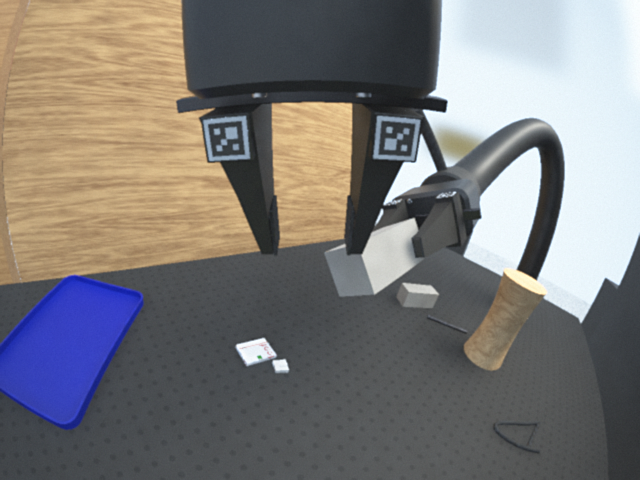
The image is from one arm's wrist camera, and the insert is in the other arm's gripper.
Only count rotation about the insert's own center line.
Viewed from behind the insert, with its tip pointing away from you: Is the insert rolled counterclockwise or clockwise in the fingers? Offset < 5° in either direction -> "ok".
clockwise
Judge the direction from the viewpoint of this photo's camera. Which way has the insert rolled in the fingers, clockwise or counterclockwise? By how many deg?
counterclockwise, 10°
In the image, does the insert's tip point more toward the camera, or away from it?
toward
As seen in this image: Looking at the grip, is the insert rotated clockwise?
no
